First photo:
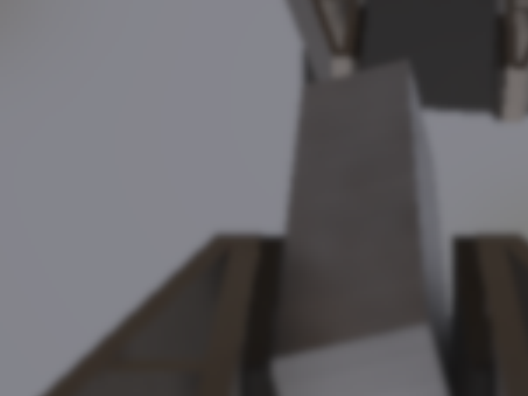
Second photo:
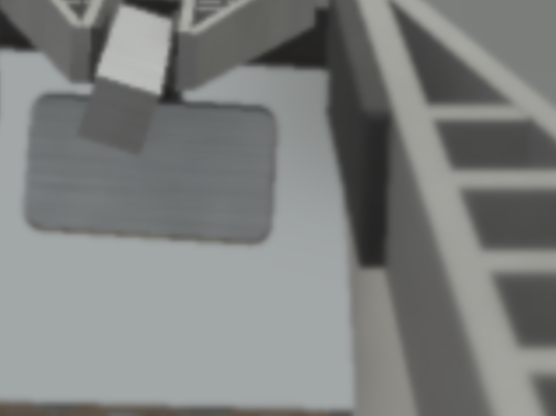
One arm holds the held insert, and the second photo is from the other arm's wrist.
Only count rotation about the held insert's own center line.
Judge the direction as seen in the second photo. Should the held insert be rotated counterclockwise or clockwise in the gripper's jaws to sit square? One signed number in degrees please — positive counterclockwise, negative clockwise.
+14.3
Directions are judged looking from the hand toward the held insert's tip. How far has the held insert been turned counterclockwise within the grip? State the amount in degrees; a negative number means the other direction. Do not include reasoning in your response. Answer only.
+14.3
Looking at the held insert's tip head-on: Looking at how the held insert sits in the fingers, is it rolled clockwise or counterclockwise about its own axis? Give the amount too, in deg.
Clockwise, 14.3°
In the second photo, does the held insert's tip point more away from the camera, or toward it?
Toward
